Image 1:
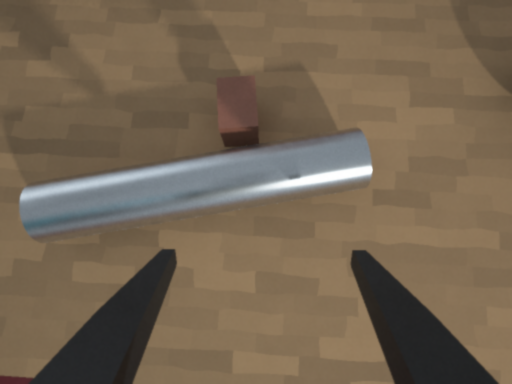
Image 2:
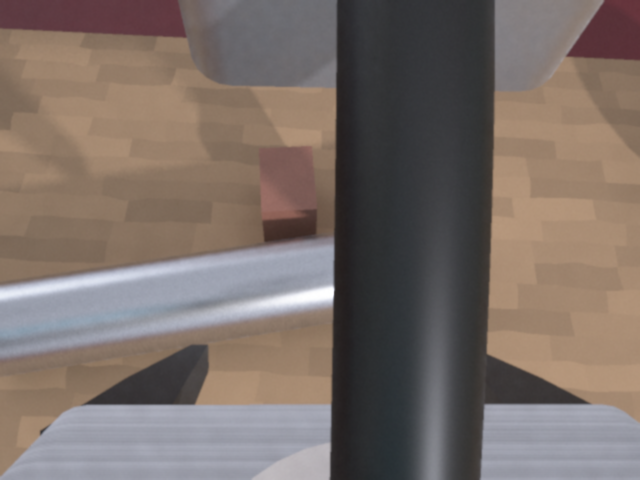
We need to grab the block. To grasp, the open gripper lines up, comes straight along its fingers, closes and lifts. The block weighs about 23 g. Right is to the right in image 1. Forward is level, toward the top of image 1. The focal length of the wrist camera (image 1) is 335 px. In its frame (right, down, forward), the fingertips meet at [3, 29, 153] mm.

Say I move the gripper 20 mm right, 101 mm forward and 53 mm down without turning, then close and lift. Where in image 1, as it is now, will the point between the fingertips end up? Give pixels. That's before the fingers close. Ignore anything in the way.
[292, 104]

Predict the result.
A finger hits the block on the way in.

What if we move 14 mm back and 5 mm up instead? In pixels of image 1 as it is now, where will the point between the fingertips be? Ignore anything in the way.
[263, 288]

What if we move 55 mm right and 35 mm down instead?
[362, 257]

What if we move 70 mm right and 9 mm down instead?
[409, 256]

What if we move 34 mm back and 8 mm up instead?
[263, 341]

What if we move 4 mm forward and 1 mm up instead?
[263, 247]

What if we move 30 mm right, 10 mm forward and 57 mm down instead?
[310, 241]

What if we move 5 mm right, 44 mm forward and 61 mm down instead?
[269, 189]

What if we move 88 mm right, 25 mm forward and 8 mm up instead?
[460, 199]
